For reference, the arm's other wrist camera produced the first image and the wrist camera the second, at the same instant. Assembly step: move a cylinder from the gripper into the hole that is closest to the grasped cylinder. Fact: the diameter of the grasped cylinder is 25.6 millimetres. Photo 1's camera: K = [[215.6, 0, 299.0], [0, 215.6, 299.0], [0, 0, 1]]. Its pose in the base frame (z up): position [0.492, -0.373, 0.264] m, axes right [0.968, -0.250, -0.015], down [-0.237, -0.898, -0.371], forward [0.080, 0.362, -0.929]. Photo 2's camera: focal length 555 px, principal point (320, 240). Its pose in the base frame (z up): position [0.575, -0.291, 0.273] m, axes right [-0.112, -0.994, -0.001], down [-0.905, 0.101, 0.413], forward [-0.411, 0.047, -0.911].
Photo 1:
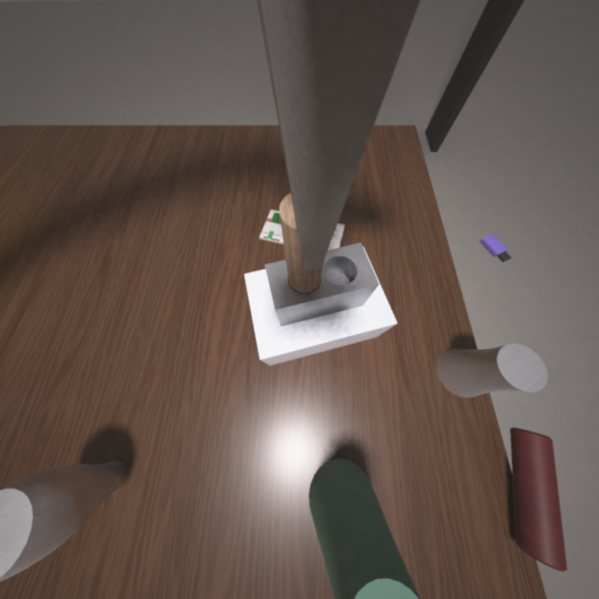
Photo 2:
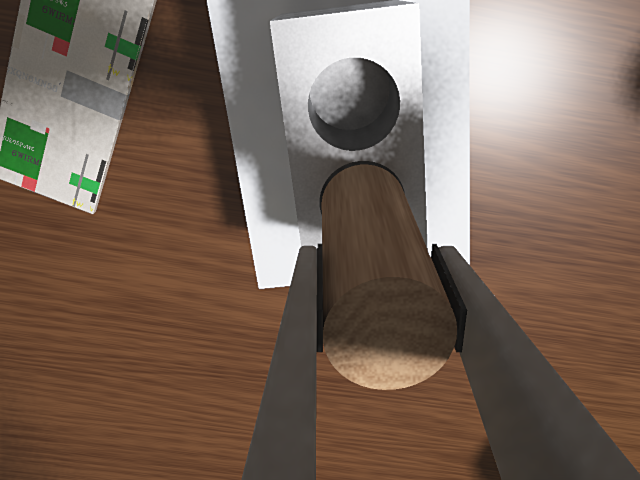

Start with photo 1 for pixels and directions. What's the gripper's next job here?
It's lined up and straight, so push it straight in.
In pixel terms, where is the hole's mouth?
(304, 278)
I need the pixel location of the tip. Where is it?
(304, 277)
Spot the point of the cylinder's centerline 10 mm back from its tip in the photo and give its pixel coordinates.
(304, 271)
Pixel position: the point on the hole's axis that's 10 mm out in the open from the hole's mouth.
(304, 272)
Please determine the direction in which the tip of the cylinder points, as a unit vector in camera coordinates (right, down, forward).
[0.01, 0.37, 0.93]
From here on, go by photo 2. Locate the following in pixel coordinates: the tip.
(363, 204)
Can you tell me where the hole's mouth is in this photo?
(362, 202)
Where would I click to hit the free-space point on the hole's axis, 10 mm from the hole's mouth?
(364, 214)
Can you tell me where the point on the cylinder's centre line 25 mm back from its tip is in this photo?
(370, 238)
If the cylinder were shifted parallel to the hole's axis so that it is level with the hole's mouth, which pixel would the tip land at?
(362, 202)
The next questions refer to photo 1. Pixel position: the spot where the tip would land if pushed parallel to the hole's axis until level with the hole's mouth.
(304, 278)
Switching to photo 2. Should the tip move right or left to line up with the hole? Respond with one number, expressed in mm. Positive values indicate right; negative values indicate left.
-0.2
